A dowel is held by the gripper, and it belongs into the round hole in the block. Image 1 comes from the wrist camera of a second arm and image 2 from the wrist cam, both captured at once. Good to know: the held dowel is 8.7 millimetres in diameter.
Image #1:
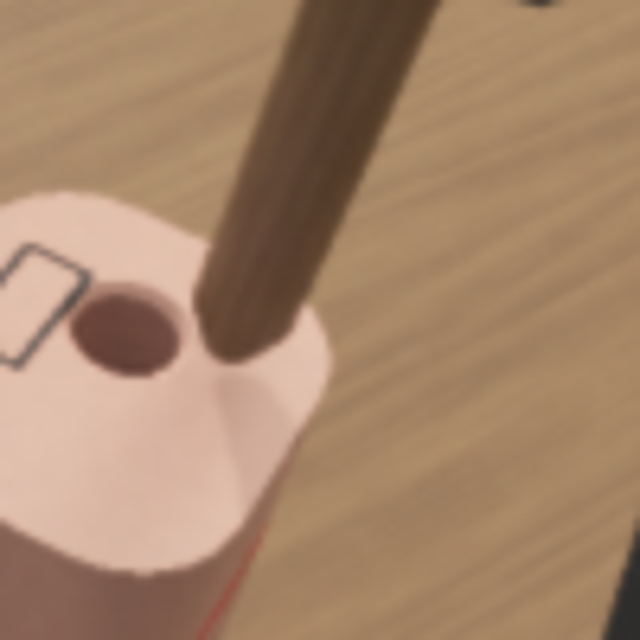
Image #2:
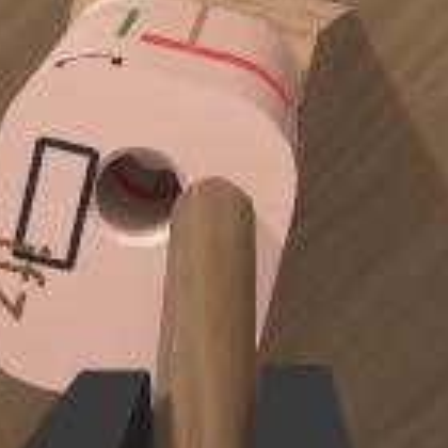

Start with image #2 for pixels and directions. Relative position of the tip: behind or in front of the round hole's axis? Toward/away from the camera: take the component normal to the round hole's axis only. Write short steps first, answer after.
Image #2: tip at (214, 196), round hole at (137, 197)
Image #1: tip at (229, 341), round hole at (128, 328)
Let g be the gap along the axis, d the offset away from image #2's camera, and s the offset to the right in image #2
s ≈ 7.8 mm
In image #2 it looks -2.8 mm out along the axis: 0.27 g + 0.96 d - 0.07 s = -2.8
In image #1 it looks 1.2 mm out along the axis: 0.71 g - 0.67 d - 0.22 s = 1.2
Solving: g = 1.5 mm, d = -2.8 mm
Answer: in front
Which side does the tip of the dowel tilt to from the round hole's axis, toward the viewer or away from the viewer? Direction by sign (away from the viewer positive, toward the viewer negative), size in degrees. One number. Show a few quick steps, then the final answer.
If it were straight, the dowel would be seen about 15° from end-on
It's seen about 24° from end-on
Its back end leans 24 - 15 = 9° away from the viewer, so its tip points toward the viewer
Answer: -9
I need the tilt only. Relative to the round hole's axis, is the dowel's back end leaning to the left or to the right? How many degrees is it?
5° right
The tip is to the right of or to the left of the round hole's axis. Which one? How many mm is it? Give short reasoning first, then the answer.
Tip at (214, 196), round hole at (137, 197)
Gap along the axis ≈ 1.5 mm
Pushed straight in, it lands at (215, 193)
Its miss has a component of 73.1 px to the right
Scale that way ≈ 9.42 px/mm
Offset = 73.1 / 9.42 = 7.8 mm
Answer: 7.8 mm right
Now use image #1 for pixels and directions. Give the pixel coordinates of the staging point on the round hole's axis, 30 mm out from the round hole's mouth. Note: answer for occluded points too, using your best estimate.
(207, 42)
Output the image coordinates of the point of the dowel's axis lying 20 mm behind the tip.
(291, 192)
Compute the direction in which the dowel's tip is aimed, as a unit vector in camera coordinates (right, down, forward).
[-0.11, 0.50, 0.86]
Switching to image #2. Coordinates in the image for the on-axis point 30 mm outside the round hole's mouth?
(106, 282)
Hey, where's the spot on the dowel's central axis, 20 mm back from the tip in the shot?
(210, 283)
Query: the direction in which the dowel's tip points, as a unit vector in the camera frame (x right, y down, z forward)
[-0.04, -0.38, 0.92]
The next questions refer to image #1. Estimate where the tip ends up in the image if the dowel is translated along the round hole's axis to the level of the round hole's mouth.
(225, 353)
